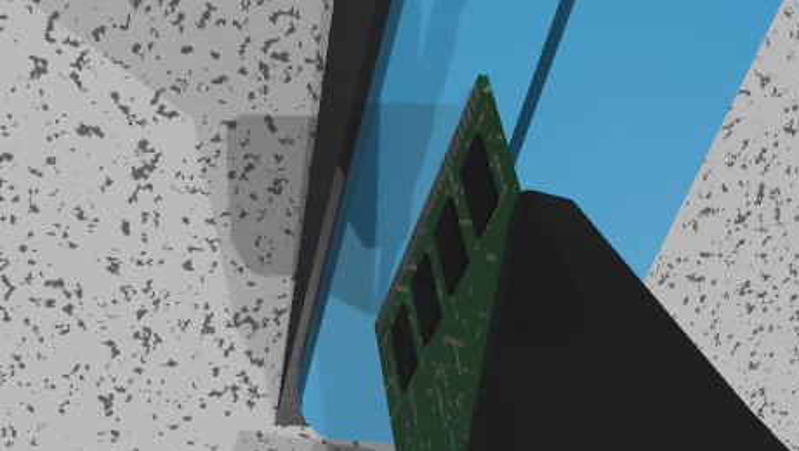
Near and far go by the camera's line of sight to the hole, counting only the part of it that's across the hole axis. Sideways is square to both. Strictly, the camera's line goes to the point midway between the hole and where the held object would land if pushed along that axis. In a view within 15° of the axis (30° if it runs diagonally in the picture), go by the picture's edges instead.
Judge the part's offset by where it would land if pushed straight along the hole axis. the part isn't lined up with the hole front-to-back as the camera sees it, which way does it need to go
forward, toward the camera
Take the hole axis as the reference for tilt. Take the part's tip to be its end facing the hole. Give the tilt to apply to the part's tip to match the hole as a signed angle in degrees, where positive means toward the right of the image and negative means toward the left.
-9°
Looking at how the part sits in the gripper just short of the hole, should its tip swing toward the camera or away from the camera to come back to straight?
Its tip should swing 10° away from the camera.
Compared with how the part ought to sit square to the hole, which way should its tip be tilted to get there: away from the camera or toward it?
Away from the camera
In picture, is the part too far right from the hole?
No
